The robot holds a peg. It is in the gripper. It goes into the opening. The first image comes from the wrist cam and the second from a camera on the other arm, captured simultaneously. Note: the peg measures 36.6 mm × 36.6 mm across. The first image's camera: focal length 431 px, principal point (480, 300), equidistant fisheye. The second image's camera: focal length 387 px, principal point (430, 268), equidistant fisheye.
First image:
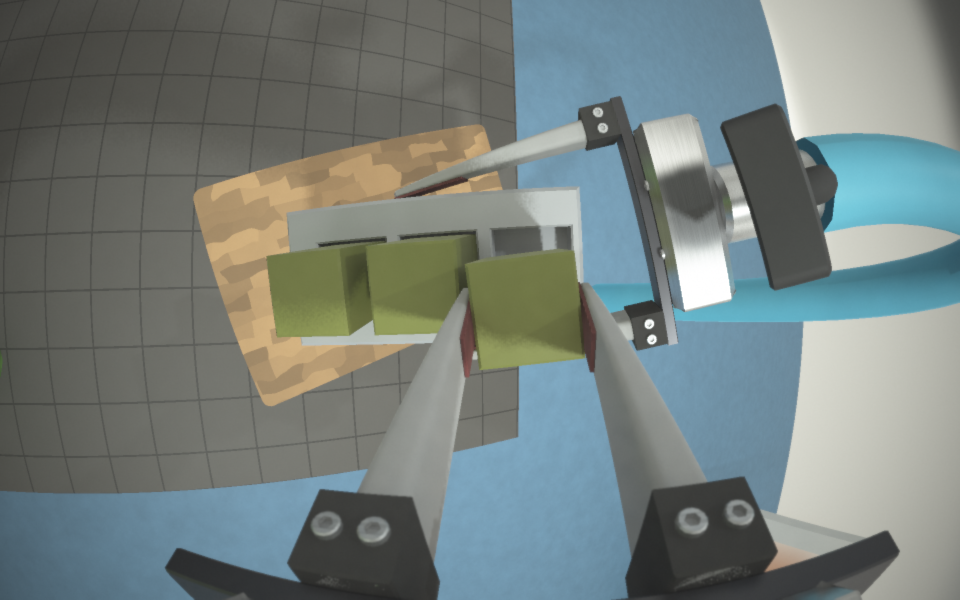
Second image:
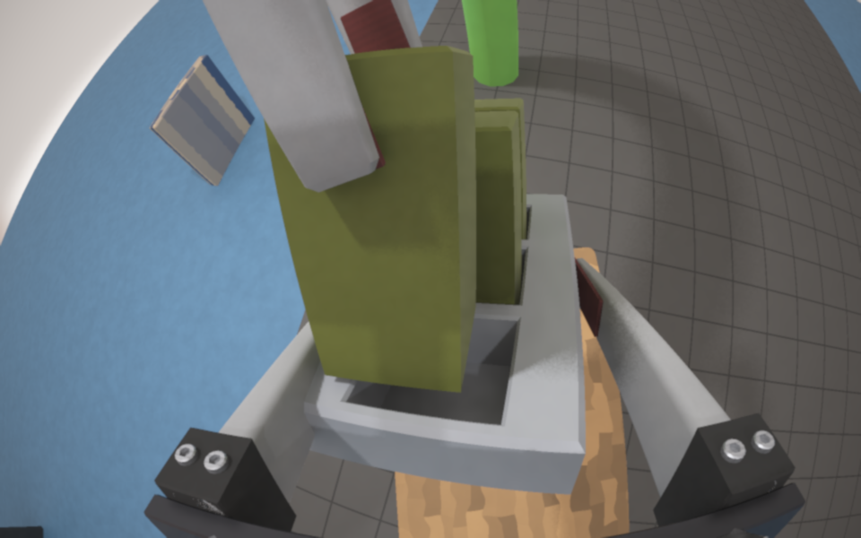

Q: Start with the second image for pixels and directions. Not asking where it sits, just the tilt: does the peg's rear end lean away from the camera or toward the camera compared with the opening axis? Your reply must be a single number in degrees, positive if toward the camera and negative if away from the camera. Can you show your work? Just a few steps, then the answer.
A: If it were straight, the peg would be seen about 50° from end-on
It's seen about 49° from end-on
Its rear end leans 50 - 49 = 1° toward the camera, so its tip points away from the camera
So: 1

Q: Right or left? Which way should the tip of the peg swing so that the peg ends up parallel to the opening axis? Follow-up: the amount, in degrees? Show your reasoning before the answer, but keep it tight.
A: Tip at (406, 341)
50 mm back along its center line: (388, 173)
If it were straight, that would be at (377, 174)
The difference has a component of 11.6 px right
At about 4.36 px/mm, that's 11.6 / 4.36 = 2.7 mm
Its rear end leans asin(2.7 / 50) = 3° that way, so its tip points left
So: right, 3 degrees

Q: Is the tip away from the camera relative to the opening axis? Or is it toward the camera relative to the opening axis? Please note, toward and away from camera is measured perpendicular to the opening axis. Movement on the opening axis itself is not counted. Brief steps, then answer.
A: Tip at (406, 341), opening at (438, 357)
Gap along the axis ≈ 1.2 mm
Pushed straight in, it lands at (407, 344)
Its miss has a component of 17.0 px away from the camera
Scale that way ≈ 2.3 px/mm
Offset = 17.0 / 2.3 = 7.4 mm
So: away

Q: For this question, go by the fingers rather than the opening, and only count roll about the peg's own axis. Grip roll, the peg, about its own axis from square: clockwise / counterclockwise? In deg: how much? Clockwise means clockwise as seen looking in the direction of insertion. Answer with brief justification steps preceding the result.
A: Across its tip, its midline runs from (352, 336) to (465, 346)
Square in the fingers, that would run from (353, 333) to (464, 349)
So it's rolled about 4° counterclockwise
So: counterclockwise, 4 degrees

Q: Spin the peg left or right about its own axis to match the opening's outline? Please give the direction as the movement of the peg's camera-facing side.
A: left

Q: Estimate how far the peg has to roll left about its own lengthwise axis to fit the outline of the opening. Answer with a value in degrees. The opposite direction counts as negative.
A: 4
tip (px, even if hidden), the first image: (526, 288)
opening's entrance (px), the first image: (533, 267)
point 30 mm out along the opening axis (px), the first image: (534, 274)
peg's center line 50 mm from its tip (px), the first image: (526, 301)
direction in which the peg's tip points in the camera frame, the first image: [0.11, -0.13, 0.99]
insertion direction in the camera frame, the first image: [0.10, -0.18, 0.98]
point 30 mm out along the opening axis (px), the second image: (426, 263)
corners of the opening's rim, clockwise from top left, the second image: (395, 309), (517, 318), (501, 422), (344, 399)
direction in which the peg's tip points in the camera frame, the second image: [0.05, 0.86, 0.50]
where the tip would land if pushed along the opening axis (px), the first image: (526, 288)
